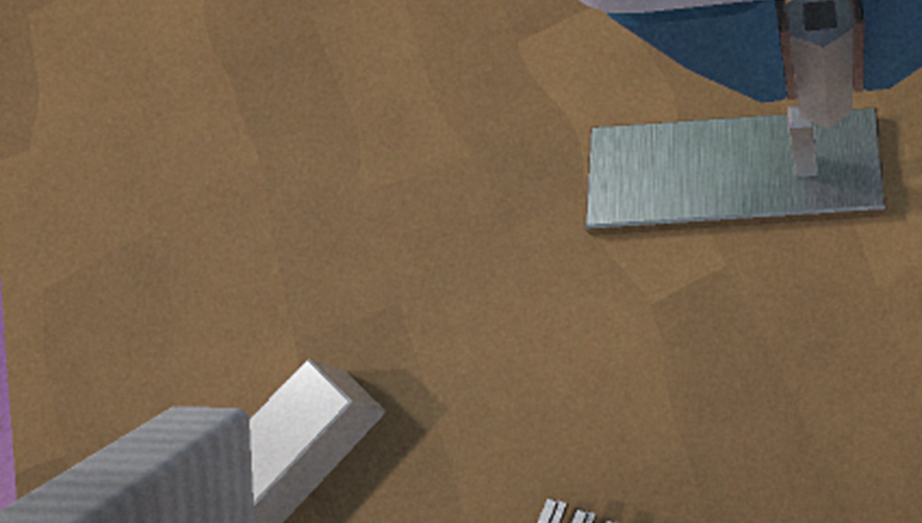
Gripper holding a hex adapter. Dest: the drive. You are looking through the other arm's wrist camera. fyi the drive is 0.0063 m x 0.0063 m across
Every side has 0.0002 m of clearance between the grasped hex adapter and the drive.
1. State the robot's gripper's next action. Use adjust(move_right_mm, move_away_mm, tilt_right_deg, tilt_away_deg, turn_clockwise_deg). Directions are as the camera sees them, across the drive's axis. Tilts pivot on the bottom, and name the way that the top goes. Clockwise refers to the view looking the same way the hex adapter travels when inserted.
adjust(-6.4, -1.5, 0, 2, 3)

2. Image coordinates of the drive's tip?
[800, 114]

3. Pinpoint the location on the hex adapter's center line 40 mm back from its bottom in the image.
[819, 16]

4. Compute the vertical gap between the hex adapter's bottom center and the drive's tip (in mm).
2.9 mm

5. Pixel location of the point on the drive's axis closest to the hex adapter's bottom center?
[799, 109]

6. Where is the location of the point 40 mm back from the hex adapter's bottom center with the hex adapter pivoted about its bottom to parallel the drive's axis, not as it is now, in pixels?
[819, 10]
